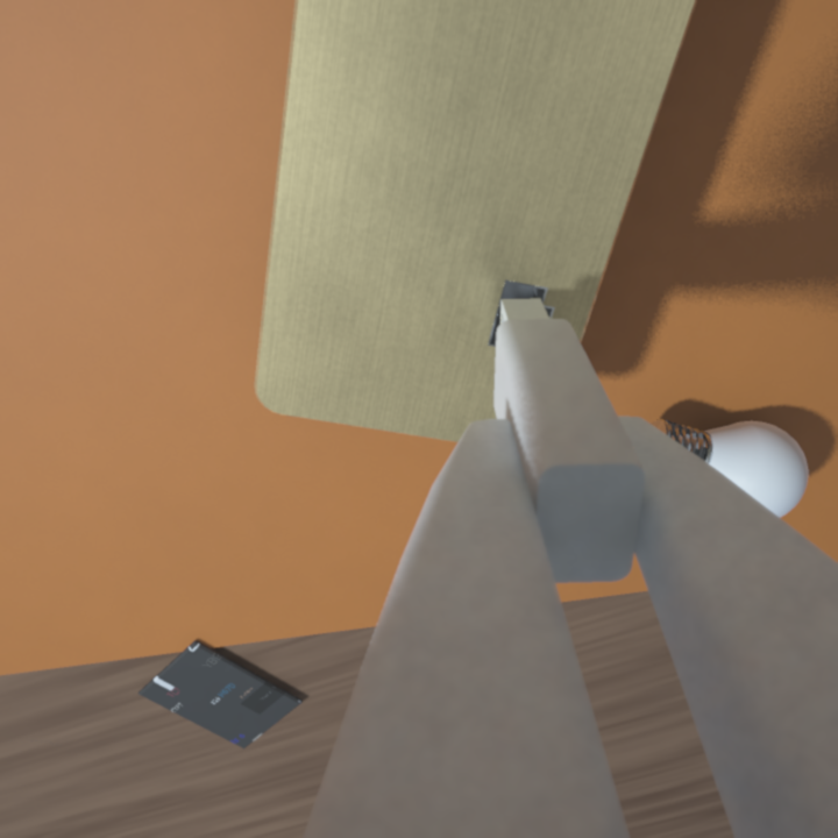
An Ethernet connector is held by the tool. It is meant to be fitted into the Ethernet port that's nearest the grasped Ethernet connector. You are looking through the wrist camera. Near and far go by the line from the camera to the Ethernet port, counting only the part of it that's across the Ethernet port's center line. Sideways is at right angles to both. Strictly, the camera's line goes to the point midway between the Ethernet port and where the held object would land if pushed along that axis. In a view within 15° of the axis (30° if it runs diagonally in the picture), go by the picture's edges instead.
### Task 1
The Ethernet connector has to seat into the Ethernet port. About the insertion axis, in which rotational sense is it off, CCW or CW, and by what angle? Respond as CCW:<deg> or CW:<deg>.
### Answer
CCW:12
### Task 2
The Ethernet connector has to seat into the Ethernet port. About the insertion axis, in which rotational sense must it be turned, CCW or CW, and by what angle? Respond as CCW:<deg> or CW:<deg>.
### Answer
CW:12
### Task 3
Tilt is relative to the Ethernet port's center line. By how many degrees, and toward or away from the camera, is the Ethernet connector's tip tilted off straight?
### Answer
2 degrees, away from the camera.
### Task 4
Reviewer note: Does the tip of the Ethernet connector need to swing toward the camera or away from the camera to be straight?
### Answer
The tip needs to swing 2° toward the camera.
